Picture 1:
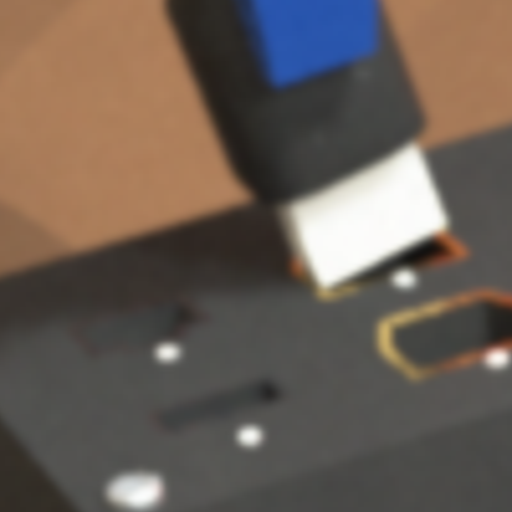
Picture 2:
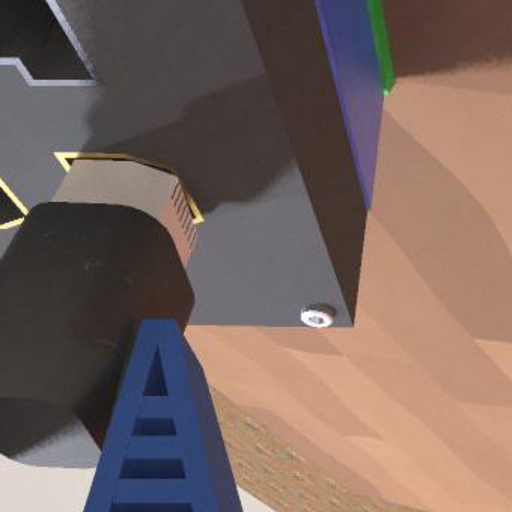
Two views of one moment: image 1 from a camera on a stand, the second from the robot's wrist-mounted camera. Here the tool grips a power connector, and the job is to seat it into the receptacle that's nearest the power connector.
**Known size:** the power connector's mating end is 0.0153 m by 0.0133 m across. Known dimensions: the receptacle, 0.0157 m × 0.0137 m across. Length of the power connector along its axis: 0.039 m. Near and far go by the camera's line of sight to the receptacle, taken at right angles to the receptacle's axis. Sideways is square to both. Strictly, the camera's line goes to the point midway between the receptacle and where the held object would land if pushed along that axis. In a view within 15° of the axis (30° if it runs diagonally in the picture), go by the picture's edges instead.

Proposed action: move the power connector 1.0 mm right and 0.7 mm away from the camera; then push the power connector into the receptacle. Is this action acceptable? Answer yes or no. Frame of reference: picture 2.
No. That move goes the wrong way. Tilt the power connector's back end 6 deg right and 10 deg away from the camera, pivoting on its tip. Shift the power connector 1.0 mm left and 0.7 mm away from the camera. Then slide it straight in.
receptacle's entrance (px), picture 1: (371, 254)
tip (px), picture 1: (364, 237)
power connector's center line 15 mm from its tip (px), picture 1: (319, 122)
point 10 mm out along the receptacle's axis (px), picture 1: (357, 171)
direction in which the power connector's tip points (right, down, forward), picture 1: [0.33, 0.78, 0.52]
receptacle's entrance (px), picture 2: (136, 194)
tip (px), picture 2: (142, 203)
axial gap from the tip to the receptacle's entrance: 1.7 mm
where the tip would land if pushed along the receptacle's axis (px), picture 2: (144, 193)
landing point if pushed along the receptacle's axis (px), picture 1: (366, 251)
